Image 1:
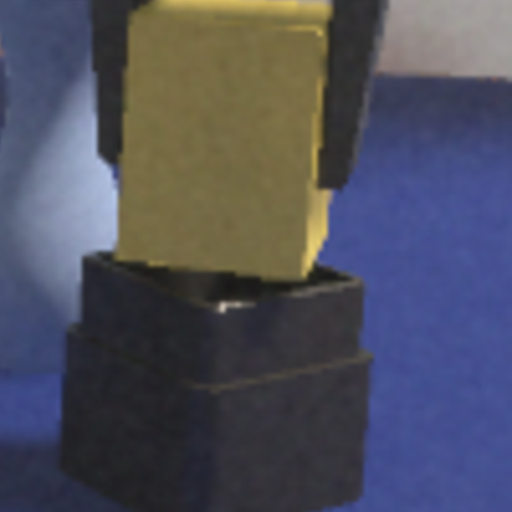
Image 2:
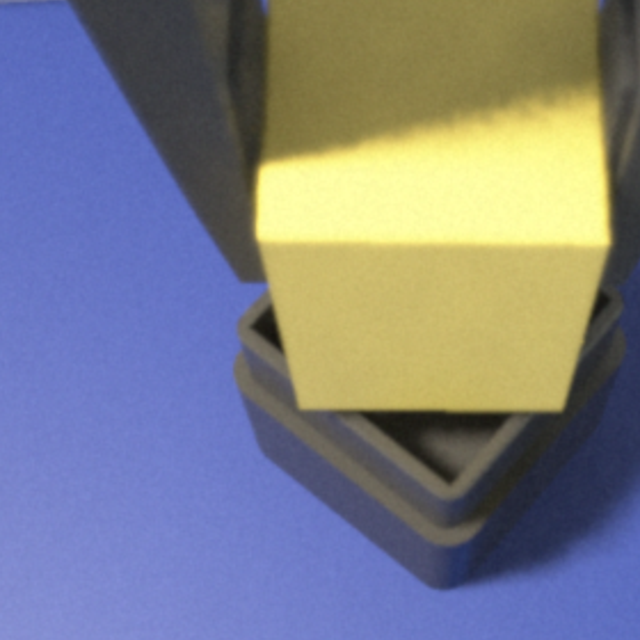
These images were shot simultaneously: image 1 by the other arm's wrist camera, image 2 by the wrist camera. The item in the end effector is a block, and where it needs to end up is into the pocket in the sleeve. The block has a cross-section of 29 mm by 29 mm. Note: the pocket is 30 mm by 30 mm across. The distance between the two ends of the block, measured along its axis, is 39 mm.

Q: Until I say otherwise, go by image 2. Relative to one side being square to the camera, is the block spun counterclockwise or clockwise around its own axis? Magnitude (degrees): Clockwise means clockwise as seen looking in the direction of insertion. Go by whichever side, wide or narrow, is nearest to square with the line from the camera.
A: Counterclockwise, 0.9 degrees
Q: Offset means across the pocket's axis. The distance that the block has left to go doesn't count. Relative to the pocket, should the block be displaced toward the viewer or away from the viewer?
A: Toward the viewer
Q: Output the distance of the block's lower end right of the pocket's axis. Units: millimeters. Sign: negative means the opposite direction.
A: -0.2
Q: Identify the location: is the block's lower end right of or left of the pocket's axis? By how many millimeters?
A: Left, 0.2 mm
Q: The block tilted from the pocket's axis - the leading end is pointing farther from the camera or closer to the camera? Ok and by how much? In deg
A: 0.0 degrees
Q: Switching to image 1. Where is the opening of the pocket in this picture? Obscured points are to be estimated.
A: (223, 267)
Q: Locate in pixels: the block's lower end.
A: (224, 249)
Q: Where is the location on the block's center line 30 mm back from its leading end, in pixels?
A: (236, 62)
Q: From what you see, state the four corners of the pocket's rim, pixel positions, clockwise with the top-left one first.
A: (91, 255), (232, 235), (357, 279), (212, 303)
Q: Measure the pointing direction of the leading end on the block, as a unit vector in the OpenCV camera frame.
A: [-0.06, 0.99, 0.13]
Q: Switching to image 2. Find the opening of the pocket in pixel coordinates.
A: (432, 313)
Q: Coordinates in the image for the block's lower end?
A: (431, 291)
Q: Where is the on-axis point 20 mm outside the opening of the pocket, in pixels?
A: (433, 225)
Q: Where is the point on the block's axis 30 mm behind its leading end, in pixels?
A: (433, 141)
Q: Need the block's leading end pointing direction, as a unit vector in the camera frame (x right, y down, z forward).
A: [-0.04, 0.24, 0.97]
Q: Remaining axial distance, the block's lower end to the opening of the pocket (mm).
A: 3.1 mm
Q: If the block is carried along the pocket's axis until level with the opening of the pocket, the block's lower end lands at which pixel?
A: (430, 304)
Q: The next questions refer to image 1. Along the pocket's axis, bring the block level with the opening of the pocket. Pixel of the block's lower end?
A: (223, 269)
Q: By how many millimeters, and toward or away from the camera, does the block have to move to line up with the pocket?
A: 1.2 mm away from the camera.
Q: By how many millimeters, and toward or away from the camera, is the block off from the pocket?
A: 1.2 mm toward the camera.
